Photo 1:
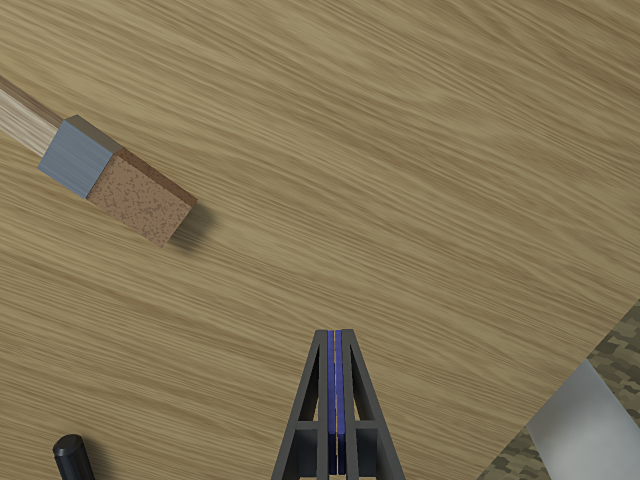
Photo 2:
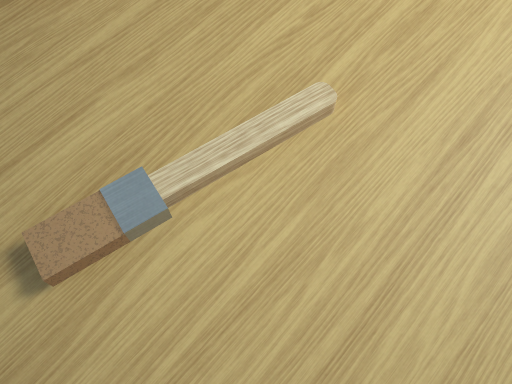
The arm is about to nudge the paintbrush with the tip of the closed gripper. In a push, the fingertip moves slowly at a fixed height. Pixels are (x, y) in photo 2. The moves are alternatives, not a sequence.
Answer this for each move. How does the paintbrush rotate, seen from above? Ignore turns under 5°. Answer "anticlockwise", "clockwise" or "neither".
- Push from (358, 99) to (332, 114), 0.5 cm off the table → neither
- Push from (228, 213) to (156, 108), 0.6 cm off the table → anticlockwise
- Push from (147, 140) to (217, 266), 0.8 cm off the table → anticlockwise
